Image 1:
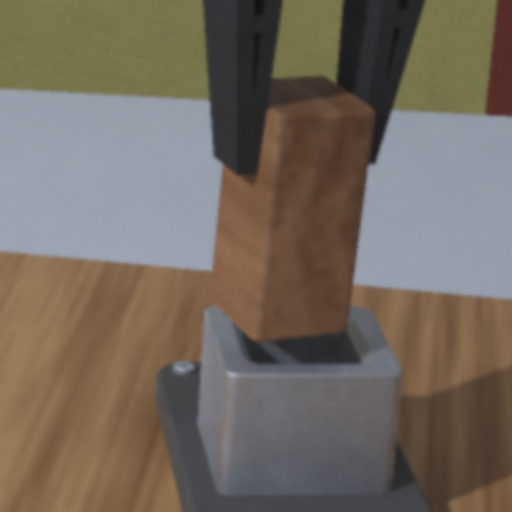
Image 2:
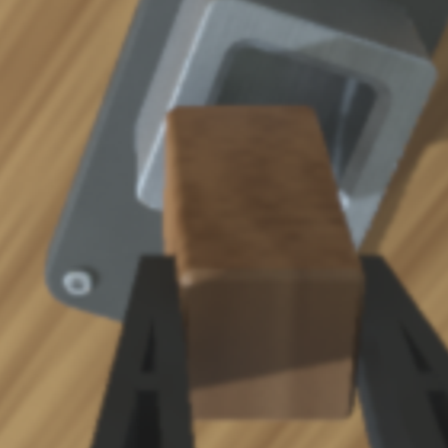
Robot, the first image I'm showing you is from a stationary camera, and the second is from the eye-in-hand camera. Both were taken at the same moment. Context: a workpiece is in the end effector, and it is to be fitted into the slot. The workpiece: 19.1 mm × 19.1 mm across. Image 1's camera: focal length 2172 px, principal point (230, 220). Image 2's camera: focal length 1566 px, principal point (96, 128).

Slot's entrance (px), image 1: (301, 338)
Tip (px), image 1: (277, 317)
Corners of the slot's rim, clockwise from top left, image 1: (238, 317), (345, 317), (366, 361), (254, 360)
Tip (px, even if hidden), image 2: (237, 170)
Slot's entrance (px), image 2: (284, 136)
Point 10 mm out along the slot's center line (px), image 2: (292, 167)
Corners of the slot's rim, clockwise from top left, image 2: (240, 46), (383, 92), (326, 221), (188, 178)
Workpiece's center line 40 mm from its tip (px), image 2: (268, 342)
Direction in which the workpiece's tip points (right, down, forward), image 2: [0.00, -0.43, 0.90]
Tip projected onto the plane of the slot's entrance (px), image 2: (234, 151)
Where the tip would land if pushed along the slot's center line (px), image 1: (274, 348)
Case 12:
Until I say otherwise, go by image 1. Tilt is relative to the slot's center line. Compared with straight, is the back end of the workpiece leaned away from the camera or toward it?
Toward the camera
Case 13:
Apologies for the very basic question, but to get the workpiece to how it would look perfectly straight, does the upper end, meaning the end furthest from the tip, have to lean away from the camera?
Yes
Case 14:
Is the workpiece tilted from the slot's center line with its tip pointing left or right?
Left
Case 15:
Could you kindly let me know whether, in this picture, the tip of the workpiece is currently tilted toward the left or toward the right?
The tip is tilted toward the left.
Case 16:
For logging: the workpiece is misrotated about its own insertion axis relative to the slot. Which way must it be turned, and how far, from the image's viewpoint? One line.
clockwise 19 degrees
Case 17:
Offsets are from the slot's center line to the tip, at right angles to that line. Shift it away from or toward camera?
Away
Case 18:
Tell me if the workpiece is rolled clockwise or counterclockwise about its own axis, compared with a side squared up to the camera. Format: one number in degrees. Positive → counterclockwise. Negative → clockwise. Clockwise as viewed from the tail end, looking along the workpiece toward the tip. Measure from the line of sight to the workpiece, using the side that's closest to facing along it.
30
